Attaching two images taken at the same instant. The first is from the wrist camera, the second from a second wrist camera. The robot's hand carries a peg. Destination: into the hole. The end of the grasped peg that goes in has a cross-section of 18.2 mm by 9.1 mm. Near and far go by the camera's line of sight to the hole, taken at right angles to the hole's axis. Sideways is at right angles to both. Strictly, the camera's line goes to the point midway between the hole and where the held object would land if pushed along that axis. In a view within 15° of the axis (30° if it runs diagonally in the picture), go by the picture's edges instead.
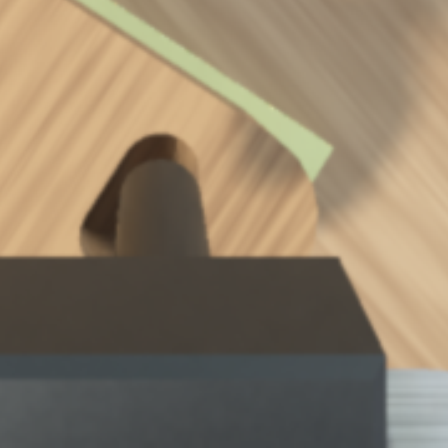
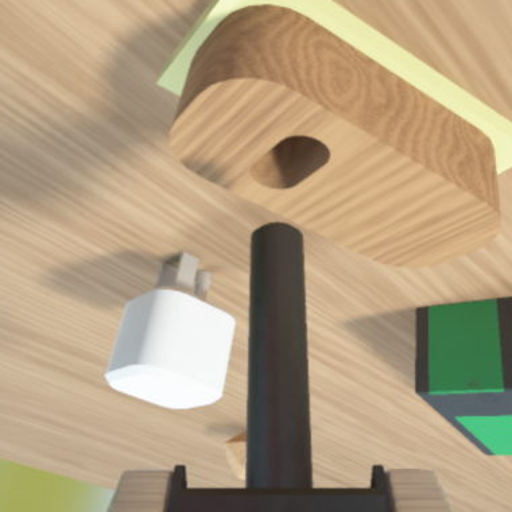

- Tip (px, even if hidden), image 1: (160, 238)
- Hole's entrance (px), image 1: (139, 204)
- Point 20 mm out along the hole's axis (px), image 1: (163, 256)
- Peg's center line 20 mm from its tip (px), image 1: (163, 309)
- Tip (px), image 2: (276, 246)
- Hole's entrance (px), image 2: (289, 164)
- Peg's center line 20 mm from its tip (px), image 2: (277, 354)
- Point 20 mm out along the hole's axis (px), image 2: (275, 254)
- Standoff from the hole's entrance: 17.7 mm
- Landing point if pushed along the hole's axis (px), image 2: (288, 167)
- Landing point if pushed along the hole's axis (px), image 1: (140, 195)
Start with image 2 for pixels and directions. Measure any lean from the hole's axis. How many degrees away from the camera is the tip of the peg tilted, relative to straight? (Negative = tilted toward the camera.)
1.5°
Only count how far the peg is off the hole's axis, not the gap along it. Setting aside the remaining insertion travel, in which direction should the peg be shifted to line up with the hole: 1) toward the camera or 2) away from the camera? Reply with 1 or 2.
1
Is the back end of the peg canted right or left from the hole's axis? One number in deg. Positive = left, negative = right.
-7.9
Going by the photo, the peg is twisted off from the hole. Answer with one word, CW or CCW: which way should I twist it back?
CW
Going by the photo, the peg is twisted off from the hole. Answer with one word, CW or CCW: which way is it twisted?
CCW
